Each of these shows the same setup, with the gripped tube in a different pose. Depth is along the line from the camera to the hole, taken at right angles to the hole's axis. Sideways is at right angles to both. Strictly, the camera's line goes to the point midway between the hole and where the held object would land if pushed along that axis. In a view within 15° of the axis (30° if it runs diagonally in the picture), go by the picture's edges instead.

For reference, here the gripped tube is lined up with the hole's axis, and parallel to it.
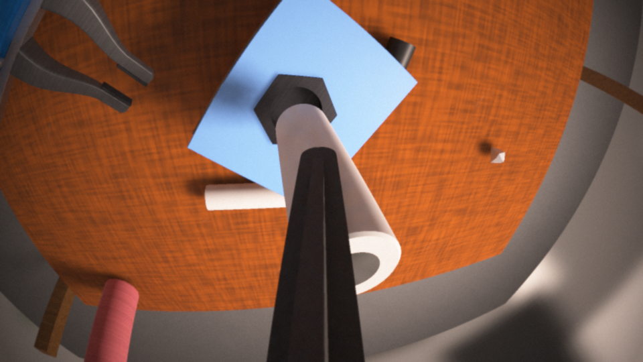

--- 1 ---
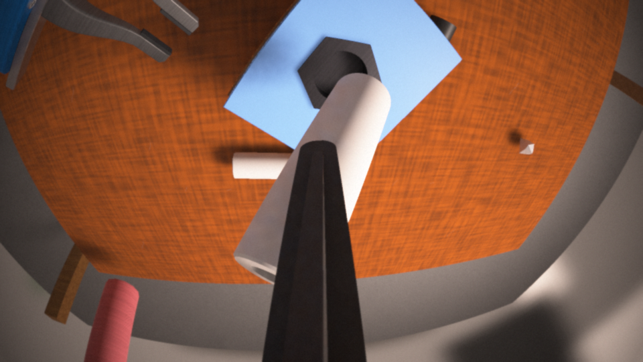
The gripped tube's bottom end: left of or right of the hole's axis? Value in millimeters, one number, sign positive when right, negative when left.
+3
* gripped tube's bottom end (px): (362, 98)
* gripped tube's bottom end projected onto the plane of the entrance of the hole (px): (347, 76)

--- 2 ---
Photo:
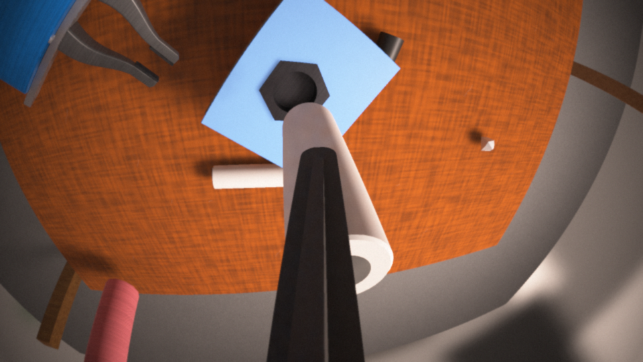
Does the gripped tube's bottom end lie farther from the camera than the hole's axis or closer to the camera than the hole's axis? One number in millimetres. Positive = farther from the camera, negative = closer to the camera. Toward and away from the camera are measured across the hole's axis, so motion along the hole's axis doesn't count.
+3
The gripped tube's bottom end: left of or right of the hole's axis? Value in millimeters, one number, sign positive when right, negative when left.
+1
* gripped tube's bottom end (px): (308, 127)
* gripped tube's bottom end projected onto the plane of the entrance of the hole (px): (297, 95)

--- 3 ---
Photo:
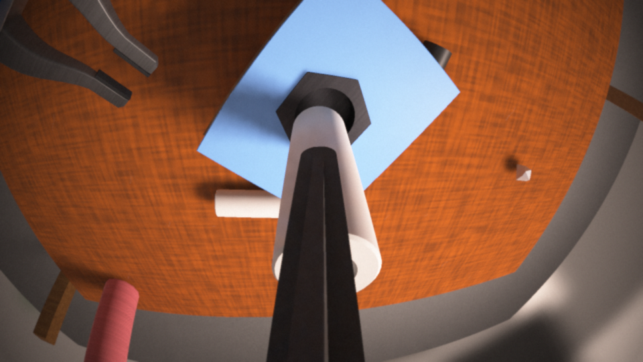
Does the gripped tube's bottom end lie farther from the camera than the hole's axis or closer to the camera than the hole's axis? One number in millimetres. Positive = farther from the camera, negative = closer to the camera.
+5
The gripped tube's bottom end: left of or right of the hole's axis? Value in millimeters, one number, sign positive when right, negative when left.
-6
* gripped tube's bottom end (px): (318, 131)
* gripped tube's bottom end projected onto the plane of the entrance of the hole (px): (318, 129)

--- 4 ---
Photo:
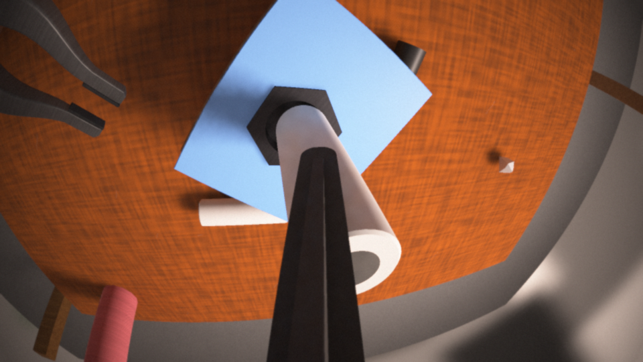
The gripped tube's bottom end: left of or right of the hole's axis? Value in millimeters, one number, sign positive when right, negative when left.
+3
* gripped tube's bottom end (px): (302, 130)
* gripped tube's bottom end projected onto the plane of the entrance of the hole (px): (301, 128)

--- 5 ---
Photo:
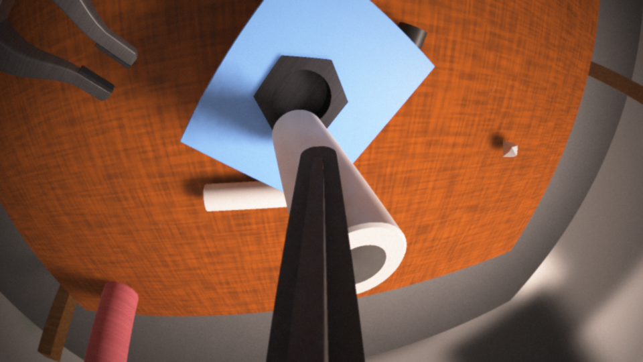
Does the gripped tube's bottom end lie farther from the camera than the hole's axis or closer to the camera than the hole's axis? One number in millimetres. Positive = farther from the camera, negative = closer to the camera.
+15
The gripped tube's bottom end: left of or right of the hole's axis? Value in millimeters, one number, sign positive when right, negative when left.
-9
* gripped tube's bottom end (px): (298, 135)
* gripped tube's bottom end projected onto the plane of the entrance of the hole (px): (295, 127)

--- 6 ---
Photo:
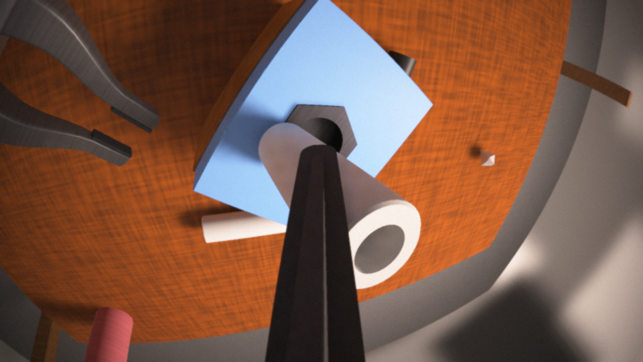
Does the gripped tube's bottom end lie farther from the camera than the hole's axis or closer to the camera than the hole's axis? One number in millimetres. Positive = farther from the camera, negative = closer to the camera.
-10
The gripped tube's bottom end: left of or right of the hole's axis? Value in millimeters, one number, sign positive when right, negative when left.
-16
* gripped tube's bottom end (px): (284, 148)
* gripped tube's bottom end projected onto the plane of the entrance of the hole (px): (283, 146)

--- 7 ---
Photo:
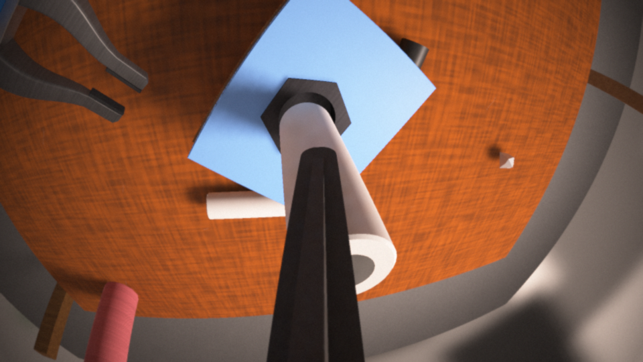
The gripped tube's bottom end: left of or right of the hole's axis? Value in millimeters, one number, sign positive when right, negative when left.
-2
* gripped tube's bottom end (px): (306, 127)
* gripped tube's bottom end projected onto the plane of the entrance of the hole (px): (303, 120)
